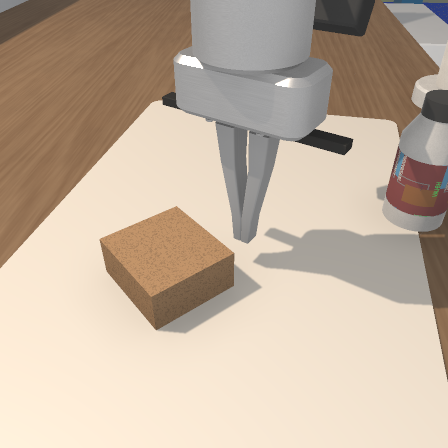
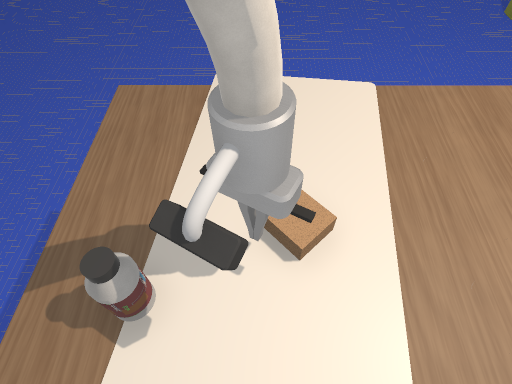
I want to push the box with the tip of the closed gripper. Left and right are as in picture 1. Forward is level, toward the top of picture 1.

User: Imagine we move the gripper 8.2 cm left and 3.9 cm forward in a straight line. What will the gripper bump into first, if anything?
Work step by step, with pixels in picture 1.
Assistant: Path of the gripper's tip: (244, 236) to (138, 205)
Height above the table: 2.2 cm to 2.2 cm
After 3.4 cm, a finger hits the box at (189, 216).
Answer: The box
